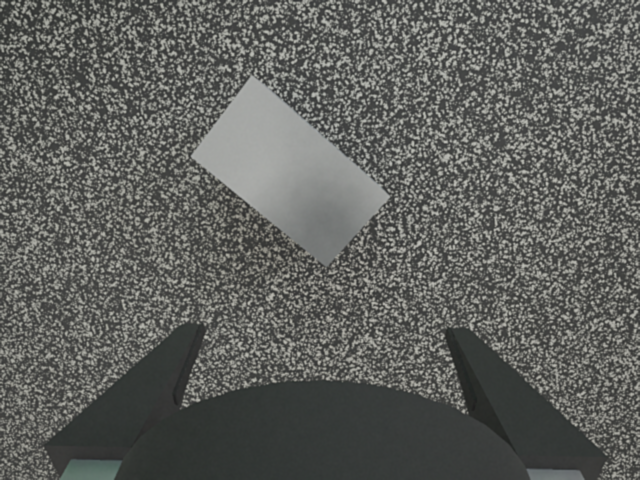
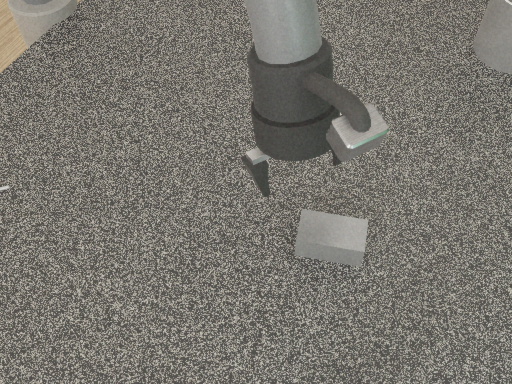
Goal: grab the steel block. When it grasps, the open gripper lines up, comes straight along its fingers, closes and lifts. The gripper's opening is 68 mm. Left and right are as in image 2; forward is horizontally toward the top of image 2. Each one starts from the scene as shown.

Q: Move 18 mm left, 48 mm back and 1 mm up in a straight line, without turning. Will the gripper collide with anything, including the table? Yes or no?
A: No

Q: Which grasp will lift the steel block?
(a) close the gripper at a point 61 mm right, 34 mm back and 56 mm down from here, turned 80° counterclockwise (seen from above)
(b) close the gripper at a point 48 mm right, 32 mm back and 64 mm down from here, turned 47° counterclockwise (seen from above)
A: (b)

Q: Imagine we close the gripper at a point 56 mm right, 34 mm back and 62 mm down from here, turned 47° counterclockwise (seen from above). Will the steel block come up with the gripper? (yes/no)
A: yes

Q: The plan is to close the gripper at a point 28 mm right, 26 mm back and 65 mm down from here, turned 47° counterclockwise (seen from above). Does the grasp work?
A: Yes

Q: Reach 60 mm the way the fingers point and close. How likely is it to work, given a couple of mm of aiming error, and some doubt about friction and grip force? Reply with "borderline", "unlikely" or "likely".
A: unlikely

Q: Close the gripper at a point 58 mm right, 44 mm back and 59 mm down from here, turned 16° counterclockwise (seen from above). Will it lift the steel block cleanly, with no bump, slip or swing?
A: No.

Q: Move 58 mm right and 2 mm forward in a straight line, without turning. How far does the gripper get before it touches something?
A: All the way

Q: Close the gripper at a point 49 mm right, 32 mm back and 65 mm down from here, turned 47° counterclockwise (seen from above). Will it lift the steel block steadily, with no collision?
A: Yes.

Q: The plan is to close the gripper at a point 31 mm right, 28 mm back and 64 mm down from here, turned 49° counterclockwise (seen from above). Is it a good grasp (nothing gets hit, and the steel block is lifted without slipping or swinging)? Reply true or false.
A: true

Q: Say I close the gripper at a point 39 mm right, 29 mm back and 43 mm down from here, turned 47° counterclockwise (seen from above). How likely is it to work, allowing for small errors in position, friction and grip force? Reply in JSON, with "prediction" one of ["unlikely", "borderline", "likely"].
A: {"prediction": "borderline"}

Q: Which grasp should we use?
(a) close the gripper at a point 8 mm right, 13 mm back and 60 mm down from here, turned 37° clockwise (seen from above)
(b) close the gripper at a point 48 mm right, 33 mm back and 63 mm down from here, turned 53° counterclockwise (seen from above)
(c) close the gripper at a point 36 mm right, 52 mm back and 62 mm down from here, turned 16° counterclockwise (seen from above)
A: (b)
